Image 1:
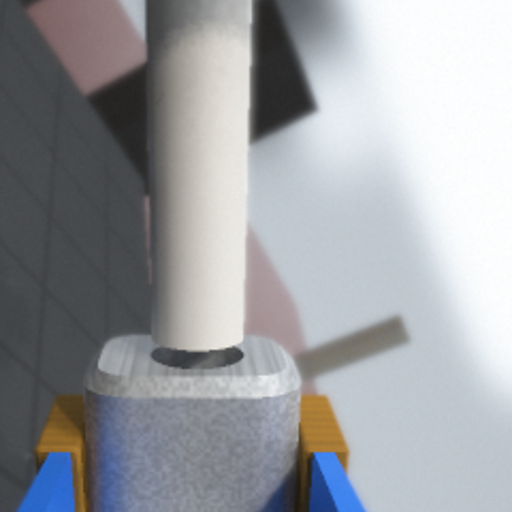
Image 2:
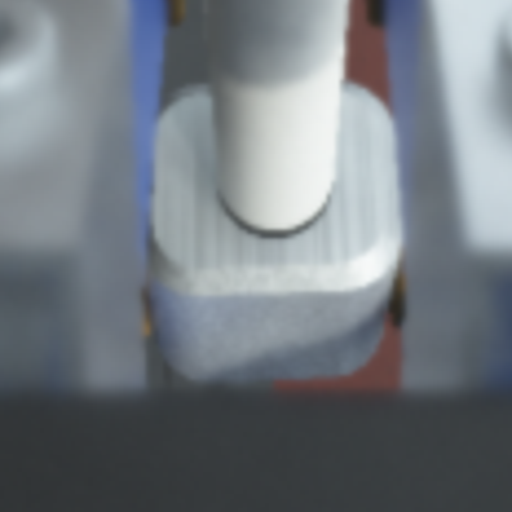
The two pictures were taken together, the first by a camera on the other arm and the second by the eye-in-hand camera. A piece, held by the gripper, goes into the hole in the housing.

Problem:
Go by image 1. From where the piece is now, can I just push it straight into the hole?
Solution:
Yes. It's lined up and straight, so slide it straight in.
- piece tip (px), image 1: [197, 337]
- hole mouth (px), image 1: [197, 354]
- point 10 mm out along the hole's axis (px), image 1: [197, 273]
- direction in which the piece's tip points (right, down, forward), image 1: [0.00, 0.94, 0.34]
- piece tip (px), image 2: [274, 170]
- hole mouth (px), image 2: [274, 178]
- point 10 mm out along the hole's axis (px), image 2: [274, 140]
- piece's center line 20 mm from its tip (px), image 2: [275, 86]
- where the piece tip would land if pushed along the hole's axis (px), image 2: [274, 178]
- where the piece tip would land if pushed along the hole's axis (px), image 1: [197, 354]
